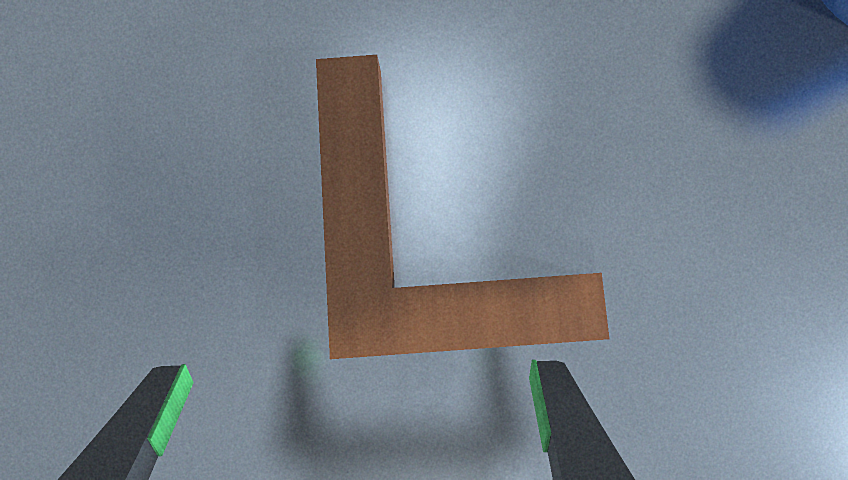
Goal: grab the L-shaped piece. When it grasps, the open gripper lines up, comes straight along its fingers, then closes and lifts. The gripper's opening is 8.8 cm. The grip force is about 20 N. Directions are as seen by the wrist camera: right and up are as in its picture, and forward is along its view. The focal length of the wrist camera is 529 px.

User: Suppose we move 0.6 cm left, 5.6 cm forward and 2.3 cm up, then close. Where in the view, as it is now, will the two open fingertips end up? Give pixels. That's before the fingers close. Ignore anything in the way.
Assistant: [241, 271] and [482, 267]

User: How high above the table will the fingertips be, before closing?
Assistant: 0.9 cm

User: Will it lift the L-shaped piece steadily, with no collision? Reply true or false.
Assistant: false

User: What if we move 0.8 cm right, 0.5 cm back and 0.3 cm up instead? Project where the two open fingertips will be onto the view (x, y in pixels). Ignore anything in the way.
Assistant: [211, 366] and [565, 361]

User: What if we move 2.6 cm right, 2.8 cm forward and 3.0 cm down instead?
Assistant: [314, 446] and [597, 443]

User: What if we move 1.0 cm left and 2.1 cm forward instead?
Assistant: [187, 355] and [481, 351]

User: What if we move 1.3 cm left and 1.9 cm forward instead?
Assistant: [172, 357] and [471, 353]

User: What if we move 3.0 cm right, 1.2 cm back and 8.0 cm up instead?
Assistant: [293, 49] and [667, 41]

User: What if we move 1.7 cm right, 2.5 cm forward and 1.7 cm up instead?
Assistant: [282, 298] and [570, 294]
